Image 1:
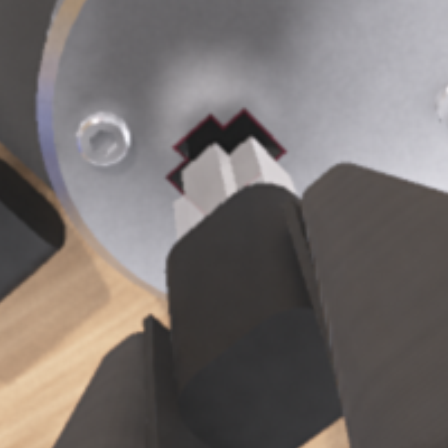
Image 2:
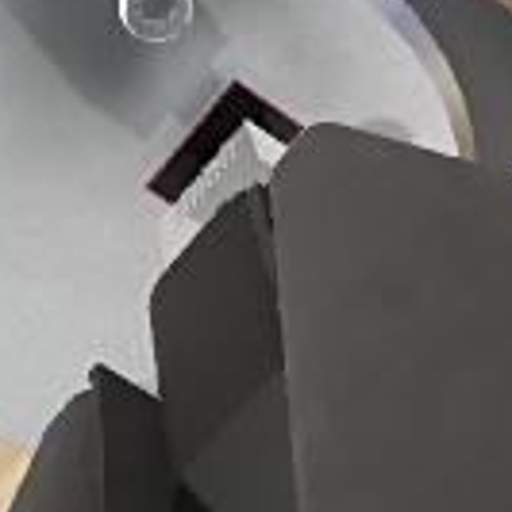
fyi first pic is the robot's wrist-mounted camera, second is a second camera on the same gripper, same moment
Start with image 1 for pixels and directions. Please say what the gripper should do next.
It's lined up and straight, so slide it straight in.
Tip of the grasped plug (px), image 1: (231, 188)
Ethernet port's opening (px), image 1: (225, 164)
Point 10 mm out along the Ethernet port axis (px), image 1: (234, 201)
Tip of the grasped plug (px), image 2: (233, 191)
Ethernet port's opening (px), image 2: (223, 157)
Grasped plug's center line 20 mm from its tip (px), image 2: (265, 315)
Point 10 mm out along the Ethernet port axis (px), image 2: (237, 209)
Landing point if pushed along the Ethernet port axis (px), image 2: (224, 157)
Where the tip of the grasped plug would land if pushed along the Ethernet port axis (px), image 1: (225, 164)

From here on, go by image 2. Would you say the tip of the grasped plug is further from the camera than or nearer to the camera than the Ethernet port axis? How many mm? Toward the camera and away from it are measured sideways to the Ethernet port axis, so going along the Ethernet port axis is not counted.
0.0 mm
